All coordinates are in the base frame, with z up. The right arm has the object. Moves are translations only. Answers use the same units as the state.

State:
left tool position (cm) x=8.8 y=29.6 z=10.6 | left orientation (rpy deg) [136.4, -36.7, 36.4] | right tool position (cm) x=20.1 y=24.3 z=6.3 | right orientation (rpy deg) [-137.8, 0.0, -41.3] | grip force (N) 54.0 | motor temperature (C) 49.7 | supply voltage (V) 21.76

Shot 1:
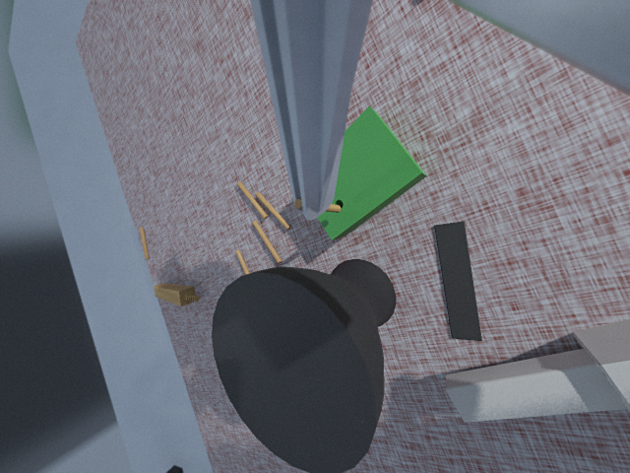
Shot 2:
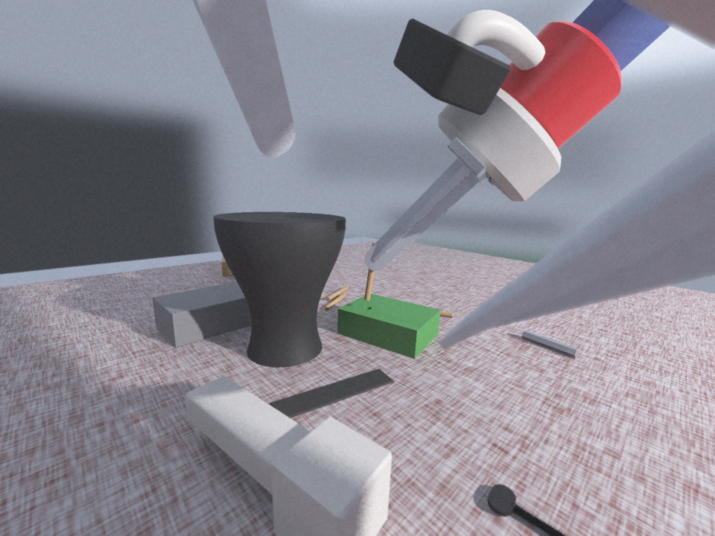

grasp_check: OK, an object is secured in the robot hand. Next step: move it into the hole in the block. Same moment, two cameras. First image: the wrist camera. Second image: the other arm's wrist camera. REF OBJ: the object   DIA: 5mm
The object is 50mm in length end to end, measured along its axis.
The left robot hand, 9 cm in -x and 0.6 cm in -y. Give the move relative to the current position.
x=-9.0 y=-0.6 z=0.0
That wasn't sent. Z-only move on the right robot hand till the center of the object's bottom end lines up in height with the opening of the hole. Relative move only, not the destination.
x=0.0 y=0.0 z=-0.9
